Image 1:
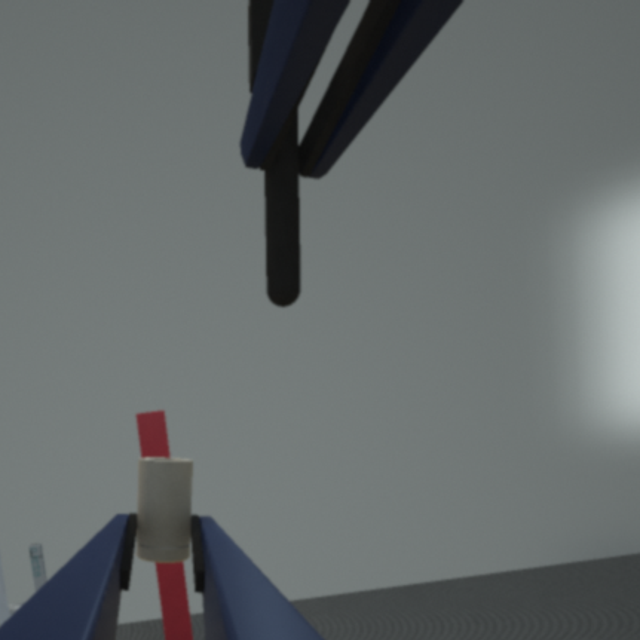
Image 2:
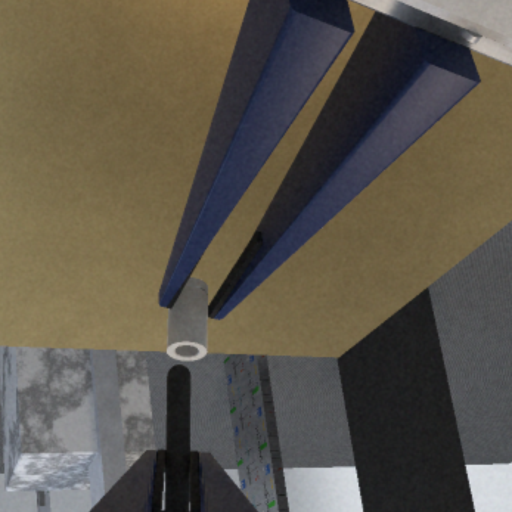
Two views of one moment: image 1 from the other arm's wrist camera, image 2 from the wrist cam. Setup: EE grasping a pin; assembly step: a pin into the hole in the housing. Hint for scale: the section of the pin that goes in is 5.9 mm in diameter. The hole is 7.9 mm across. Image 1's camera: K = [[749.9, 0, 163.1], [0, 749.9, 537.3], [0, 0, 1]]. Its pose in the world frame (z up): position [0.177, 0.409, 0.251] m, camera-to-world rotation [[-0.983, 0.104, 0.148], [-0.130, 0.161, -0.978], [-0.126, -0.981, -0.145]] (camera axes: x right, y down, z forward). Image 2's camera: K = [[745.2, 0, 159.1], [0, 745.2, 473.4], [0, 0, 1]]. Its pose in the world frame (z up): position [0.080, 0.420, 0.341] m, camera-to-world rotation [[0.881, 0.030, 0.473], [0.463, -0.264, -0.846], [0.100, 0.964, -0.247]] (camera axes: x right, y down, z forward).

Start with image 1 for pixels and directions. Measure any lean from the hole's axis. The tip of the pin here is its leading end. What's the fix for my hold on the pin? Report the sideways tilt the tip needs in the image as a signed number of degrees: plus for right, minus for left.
-3.7°
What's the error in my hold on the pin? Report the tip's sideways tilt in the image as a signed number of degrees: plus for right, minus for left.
3.7°
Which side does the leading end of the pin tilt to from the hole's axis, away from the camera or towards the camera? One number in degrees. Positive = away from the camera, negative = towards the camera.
-5.7
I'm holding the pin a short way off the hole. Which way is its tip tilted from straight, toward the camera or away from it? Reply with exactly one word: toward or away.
toward
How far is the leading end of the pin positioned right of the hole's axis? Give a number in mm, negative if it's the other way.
+22.5
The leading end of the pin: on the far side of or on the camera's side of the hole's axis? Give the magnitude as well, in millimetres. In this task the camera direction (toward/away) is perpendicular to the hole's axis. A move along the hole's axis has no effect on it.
43.7 mm to the camera's side
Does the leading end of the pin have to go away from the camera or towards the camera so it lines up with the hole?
away
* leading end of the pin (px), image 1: [283, 306]
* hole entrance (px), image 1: [165, 459]
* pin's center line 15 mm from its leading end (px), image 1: [282, 217]
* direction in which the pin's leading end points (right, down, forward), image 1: [0.03, 1.00, 0.06]
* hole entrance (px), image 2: [186, 351]
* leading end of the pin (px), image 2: [179, 365]
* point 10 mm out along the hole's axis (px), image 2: [185, 379]
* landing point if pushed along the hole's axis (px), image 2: [182, 262]
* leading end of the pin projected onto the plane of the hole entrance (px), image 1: [274, 478]
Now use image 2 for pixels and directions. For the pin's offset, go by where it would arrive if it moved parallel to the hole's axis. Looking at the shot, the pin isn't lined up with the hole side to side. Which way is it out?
Left
